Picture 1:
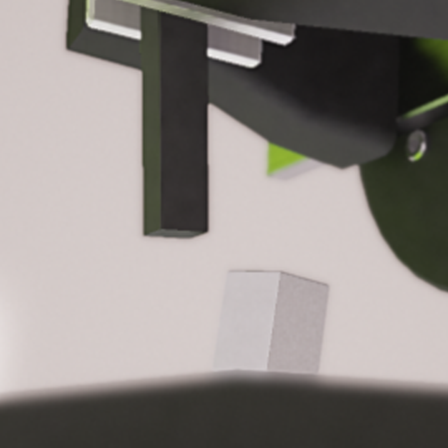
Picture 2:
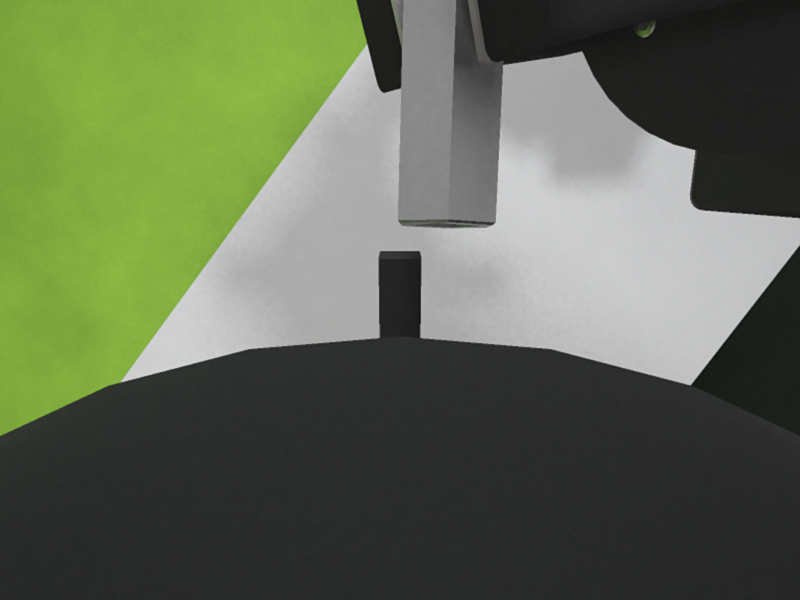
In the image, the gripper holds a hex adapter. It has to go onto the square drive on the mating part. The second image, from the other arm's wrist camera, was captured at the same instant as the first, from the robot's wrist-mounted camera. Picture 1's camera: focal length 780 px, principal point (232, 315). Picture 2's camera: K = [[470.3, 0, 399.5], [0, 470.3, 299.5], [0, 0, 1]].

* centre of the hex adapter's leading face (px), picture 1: (276, 282)
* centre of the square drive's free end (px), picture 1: (175, 234)
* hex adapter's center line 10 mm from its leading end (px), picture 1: (265, 367)
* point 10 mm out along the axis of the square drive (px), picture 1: (176, 319)
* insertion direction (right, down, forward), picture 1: [-0.01, -1.00, 0.05]
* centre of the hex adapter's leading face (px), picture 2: (445, 225)
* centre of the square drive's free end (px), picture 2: (400, 254)
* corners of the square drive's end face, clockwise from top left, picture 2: (380, 250), (420, 250), (421, 259), (378, 259)
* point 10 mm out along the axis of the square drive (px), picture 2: (400, 187)
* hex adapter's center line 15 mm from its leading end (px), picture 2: (449, 104)
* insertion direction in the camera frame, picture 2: [0.00, 0.96, 0.29]
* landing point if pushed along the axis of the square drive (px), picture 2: (443, 270)
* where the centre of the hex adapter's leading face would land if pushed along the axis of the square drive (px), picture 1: (276, 232)
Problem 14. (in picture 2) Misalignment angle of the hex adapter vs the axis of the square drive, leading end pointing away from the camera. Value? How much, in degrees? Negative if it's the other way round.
-11
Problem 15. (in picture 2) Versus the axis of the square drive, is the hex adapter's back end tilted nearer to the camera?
no
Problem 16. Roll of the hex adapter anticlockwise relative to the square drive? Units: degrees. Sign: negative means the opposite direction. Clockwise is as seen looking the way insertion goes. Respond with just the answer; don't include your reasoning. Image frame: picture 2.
27
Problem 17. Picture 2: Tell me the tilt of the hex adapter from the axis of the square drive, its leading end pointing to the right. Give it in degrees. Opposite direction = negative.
-1
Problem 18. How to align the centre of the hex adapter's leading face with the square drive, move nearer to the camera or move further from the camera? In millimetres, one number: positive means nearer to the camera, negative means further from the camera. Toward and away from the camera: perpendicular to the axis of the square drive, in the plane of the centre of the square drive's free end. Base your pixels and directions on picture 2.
-10.0
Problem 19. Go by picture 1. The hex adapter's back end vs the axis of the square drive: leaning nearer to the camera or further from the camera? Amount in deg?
6° nearer
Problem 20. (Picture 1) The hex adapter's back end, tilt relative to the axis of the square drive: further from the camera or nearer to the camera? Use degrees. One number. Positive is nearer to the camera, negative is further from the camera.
6
